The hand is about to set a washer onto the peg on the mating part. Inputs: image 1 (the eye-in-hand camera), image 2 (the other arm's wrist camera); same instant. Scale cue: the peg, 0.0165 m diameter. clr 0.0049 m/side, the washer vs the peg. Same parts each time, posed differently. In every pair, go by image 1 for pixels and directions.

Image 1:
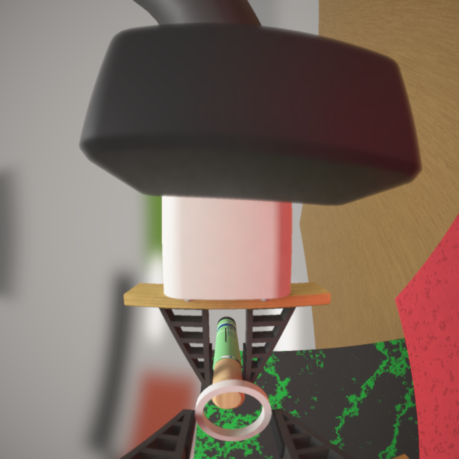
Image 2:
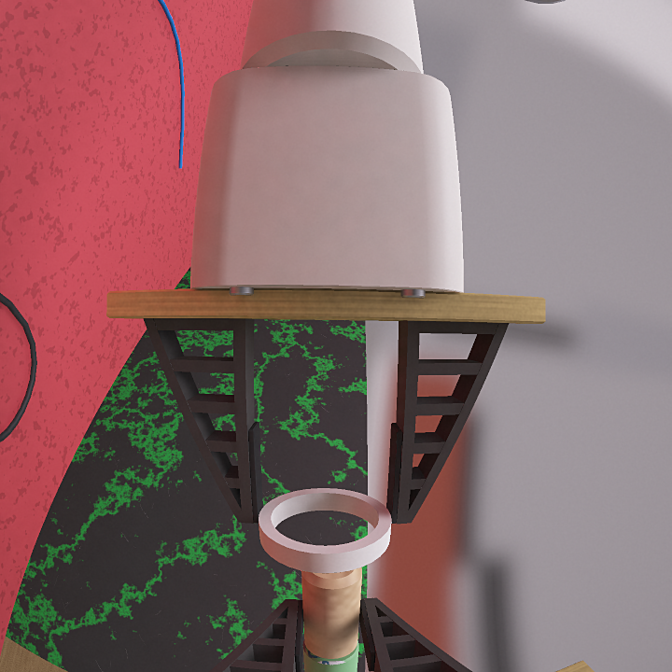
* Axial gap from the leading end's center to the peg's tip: 12.1 mm

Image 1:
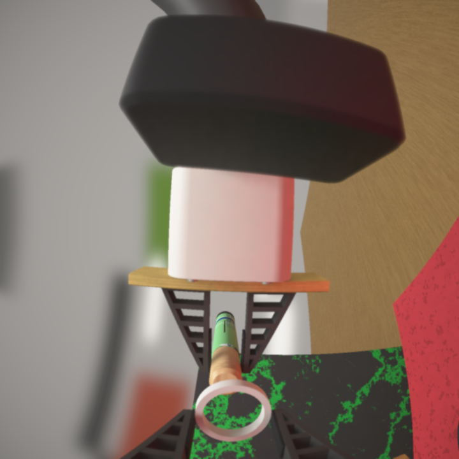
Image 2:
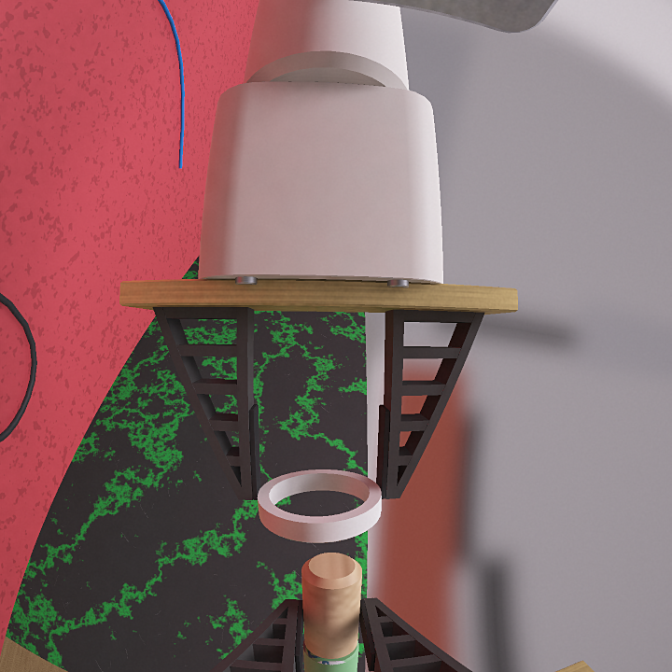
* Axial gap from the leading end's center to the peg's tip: 14.9 mm

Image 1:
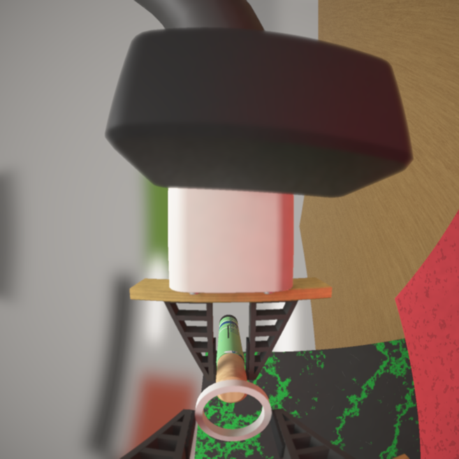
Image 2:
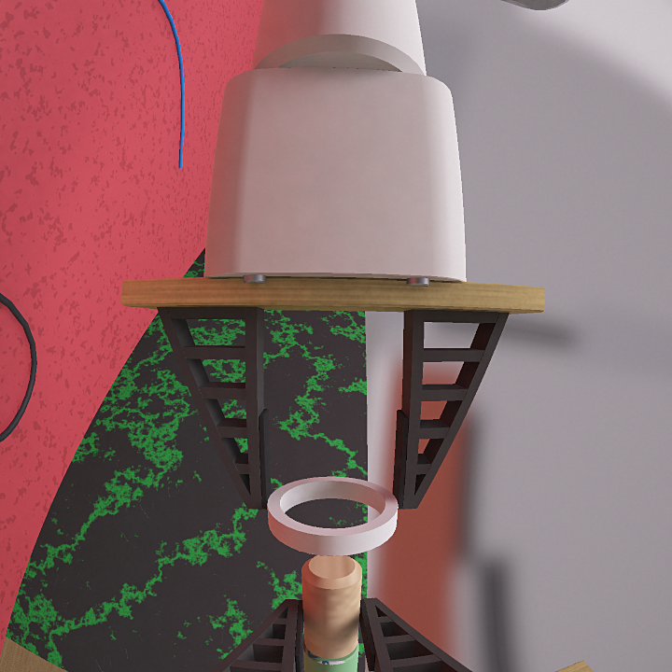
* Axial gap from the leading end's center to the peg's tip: 14.8 mm
